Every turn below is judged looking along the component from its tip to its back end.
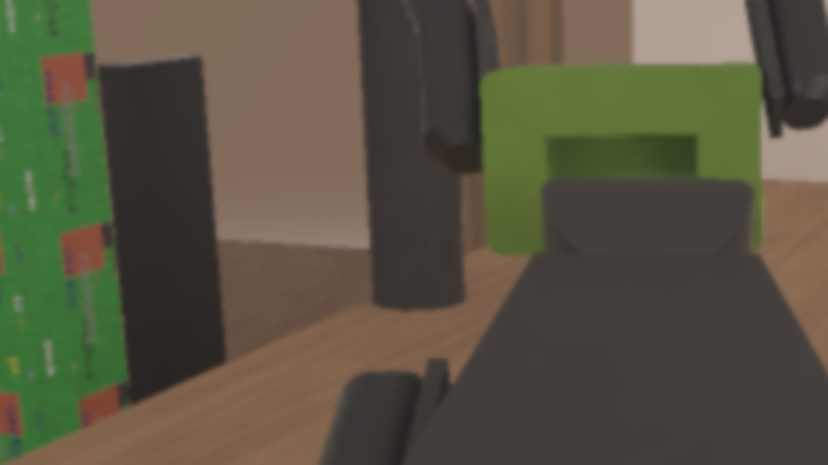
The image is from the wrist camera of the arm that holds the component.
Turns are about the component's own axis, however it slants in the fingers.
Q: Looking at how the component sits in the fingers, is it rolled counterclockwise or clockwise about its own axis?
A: counterclockwise

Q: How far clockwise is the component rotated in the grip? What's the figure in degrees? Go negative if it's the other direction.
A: -2

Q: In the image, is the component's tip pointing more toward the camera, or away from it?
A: away
